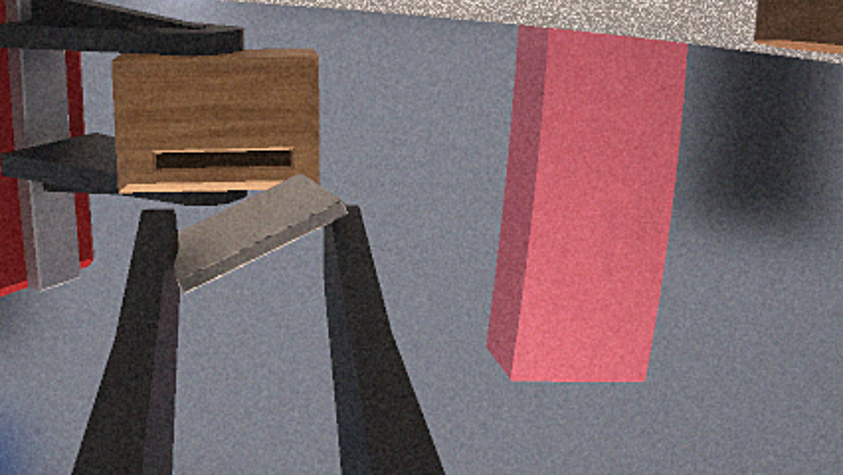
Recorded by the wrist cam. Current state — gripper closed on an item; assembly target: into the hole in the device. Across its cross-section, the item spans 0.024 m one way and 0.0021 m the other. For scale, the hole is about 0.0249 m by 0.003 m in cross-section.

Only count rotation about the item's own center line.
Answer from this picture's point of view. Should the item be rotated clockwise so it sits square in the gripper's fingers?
Yes

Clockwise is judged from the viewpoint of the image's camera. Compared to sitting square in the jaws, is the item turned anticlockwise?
Yes
